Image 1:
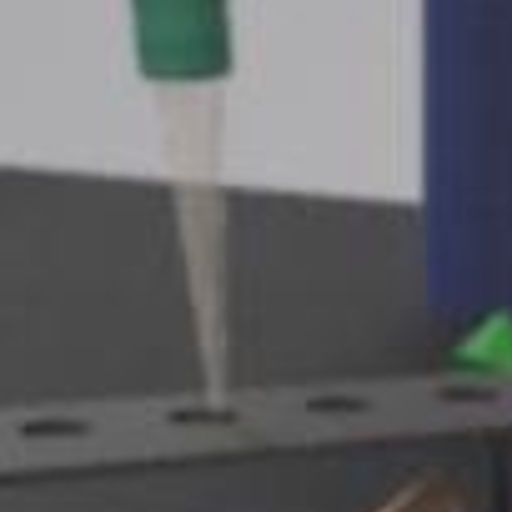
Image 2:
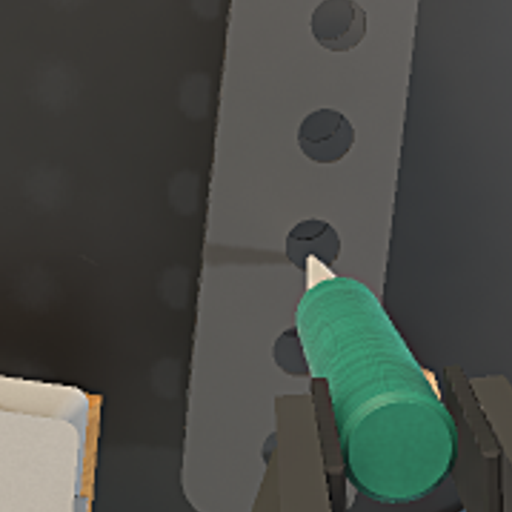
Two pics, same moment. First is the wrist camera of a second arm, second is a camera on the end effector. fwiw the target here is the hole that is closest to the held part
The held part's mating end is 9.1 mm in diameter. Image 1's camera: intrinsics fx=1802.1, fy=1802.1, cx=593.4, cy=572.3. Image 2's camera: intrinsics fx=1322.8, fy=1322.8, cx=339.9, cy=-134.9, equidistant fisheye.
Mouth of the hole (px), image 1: [202, 416]
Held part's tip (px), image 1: [219, 411]
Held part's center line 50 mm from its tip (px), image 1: [186, 66]
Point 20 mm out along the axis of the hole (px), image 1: [197, 282]
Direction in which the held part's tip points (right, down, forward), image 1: [0.03, 0.94, 0.34]
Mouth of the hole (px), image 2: [312, 245]
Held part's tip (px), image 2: [311, 260]
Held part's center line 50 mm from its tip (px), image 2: [339, 319]
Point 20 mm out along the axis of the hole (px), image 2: [320, 272]
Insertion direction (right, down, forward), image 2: [-0.09, 0.05, 1.00]
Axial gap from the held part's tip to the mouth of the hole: 1 mm
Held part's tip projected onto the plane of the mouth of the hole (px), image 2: [311, 259]
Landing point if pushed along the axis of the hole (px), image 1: [220, 414]
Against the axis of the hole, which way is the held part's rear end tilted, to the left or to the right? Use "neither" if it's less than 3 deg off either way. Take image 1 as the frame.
Left
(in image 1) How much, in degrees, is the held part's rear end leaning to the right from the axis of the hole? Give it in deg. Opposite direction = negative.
-3.6
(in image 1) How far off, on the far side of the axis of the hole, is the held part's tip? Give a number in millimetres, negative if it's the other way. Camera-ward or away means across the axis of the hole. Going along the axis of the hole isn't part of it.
+1
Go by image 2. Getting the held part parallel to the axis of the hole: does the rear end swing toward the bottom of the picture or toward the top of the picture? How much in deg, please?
Down, 3.4 deg
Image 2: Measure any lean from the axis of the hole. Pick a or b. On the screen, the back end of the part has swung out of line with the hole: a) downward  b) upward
b
